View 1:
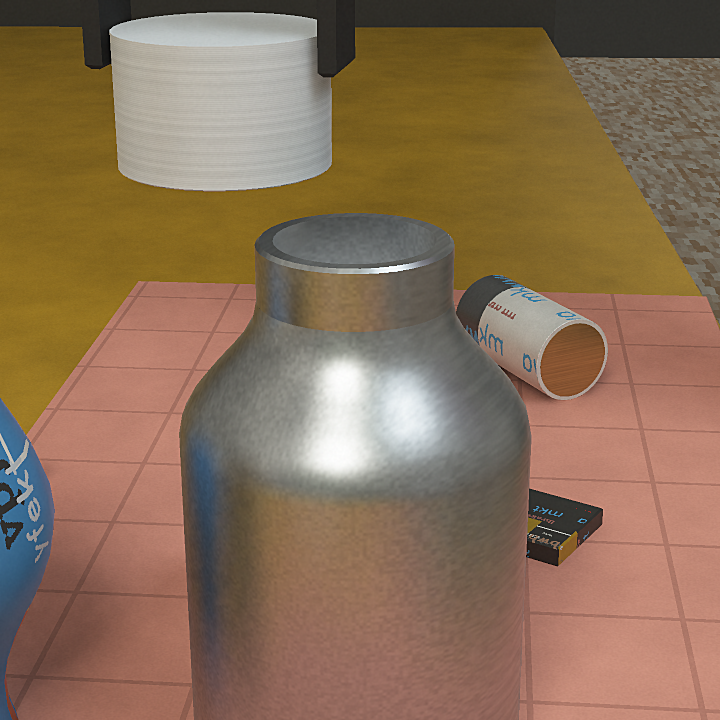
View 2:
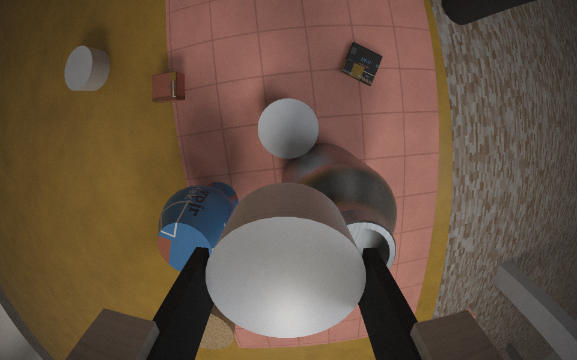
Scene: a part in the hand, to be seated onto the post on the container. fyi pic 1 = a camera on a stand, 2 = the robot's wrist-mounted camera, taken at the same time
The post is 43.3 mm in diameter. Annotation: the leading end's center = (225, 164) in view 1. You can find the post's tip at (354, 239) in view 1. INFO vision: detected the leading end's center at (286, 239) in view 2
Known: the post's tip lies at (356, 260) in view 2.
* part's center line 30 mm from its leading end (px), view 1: (220, 32)
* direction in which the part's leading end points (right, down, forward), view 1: [0.00, 0.93, 0.37]
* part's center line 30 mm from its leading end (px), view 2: (285, 288)
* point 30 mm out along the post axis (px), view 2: (373, 301)
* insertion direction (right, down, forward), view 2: [0.00, -0.27, 0.96]
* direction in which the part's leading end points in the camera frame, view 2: [0.00, -0.27, 0.96]
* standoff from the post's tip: 10 mm
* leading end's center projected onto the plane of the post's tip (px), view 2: (286, 228)
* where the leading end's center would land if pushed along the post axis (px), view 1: (227, 208)
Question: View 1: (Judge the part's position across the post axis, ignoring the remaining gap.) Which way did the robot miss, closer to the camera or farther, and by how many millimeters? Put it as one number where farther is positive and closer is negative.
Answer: +27 mm
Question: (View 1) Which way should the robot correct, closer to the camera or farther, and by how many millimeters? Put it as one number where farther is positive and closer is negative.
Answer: -27 mm
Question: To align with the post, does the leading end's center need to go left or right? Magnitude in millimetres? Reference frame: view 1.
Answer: right, 28 mm
